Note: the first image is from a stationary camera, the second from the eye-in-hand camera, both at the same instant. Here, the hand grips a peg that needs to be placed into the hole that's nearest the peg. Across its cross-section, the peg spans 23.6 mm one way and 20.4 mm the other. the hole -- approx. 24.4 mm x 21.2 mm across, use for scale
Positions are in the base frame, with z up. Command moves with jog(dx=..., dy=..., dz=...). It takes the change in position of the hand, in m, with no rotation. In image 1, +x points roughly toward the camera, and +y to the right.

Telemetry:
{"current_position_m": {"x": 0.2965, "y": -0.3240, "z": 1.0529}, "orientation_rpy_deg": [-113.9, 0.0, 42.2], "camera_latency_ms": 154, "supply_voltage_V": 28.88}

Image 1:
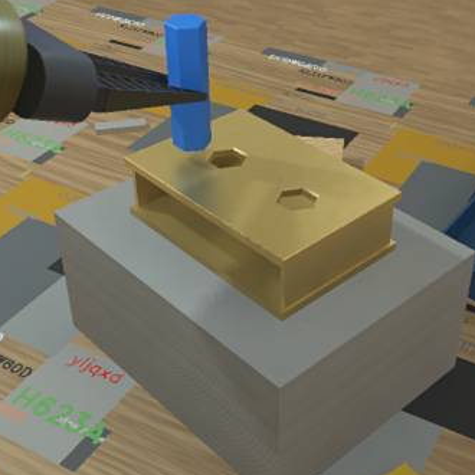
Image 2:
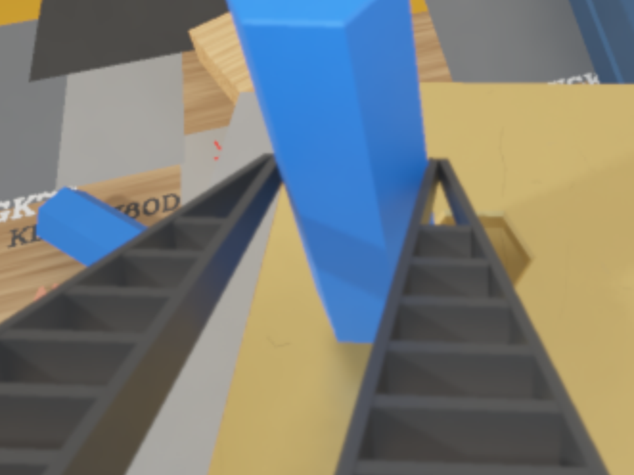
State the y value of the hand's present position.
-0.3240 m
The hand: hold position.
jog(dx=0.0000, dy=0.0000, dz=0.0000)
